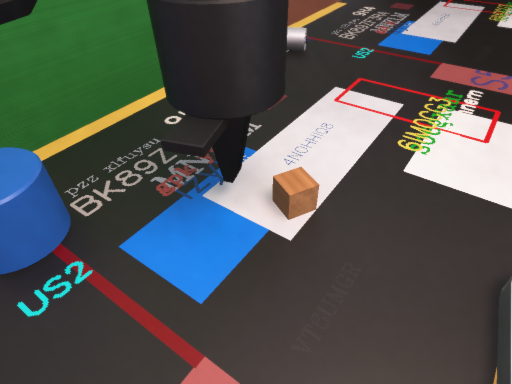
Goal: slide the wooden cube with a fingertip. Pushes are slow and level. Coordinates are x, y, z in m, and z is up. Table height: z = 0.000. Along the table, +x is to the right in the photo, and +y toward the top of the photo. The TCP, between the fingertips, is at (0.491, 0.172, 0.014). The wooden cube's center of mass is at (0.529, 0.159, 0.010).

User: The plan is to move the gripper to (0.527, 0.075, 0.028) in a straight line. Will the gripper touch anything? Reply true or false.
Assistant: false
